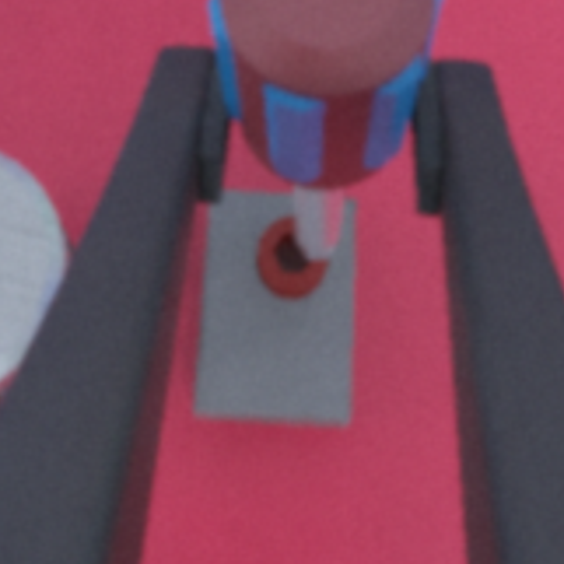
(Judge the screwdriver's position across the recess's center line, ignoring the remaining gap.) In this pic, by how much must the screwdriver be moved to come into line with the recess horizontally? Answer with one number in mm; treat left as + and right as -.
+3 mm
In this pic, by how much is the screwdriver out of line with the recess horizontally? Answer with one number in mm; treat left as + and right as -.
-3 mm
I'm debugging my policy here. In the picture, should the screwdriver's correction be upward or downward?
Upward
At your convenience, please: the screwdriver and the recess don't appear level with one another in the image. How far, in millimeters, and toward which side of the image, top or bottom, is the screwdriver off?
Toward the bottom, 1 mm
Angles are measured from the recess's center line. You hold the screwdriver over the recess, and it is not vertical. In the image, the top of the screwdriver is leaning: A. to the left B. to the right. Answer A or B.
A
